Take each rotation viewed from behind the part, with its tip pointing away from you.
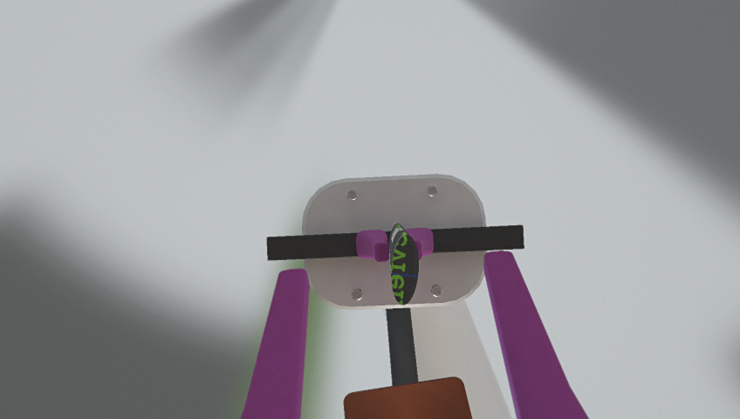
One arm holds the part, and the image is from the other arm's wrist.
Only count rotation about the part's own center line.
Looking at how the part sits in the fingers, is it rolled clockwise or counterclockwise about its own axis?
Counterclockwise
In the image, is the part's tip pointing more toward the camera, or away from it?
Toward
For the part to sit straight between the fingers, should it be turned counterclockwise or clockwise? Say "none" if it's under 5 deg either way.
Clockwise
